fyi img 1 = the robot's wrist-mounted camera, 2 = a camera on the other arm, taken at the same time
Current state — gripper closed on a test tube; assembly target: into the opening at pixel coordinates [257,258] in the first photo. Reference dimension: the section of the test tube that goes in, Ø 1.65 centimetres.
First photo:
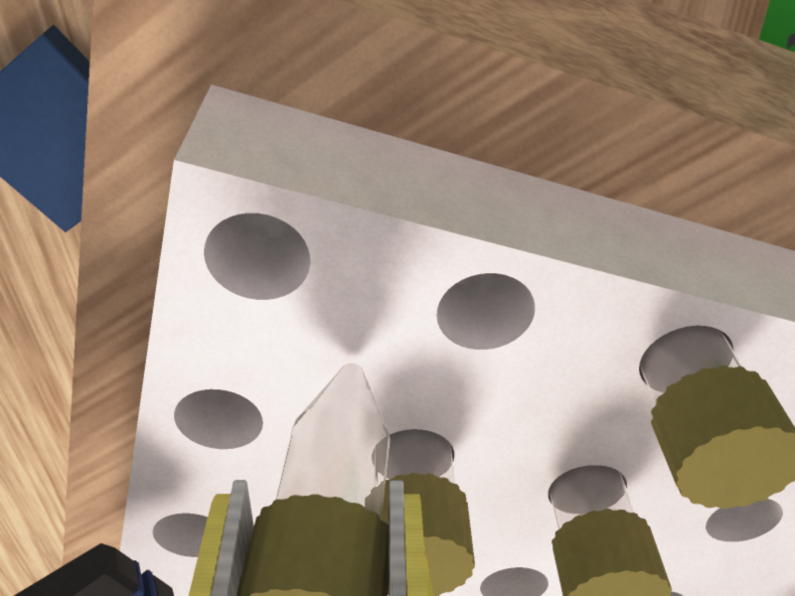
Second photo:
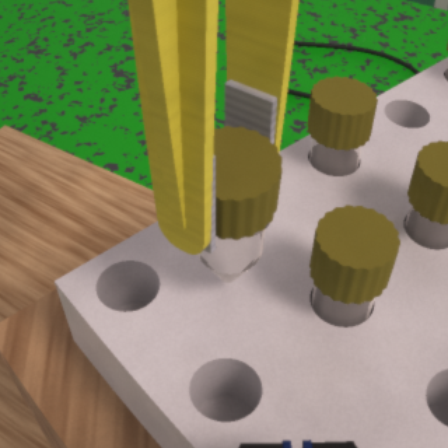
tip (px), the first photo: (352, 370)
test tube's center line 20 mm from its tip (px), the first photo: (336, 462)
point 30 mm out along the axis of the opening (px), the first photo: (227, 386)
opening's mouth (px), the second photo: (127, 285)
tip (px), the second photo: (228, 276)
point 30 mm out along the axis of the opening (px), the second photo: (114, 207)
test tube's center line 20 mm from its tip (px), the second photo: (229, 233)
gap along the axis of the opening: 4 mm
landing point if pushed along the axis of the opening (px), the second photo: (228, 284)
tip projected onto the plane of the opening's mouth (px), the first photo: (352, 357)
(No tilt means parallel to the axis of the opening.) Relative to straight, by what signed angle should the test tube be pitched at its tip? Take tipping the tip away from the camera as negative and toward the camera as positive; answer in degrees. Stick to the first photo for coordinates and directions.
-5°
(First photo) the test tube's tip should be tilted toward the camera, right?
no
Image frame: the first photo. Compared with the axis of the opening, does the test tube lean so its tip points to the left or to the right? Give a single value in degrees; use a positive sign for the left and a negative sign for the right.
-5
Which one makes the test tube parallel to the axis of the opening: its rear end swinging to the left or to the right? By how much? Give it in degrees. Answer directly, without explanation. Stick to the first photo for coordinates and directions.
5 degrees right
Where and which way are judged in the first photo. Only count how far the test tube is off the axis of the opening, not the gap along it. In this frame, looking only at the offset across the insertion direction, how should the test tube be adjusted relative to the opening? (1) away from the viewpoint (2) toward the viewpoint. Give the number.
2
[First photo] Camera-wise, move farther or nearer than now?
Nearer
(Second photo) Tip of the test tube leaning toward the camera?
No
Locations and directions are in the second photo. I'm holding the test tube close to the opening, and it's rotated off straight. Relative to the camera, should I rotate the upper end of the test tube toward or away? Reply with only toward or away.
away
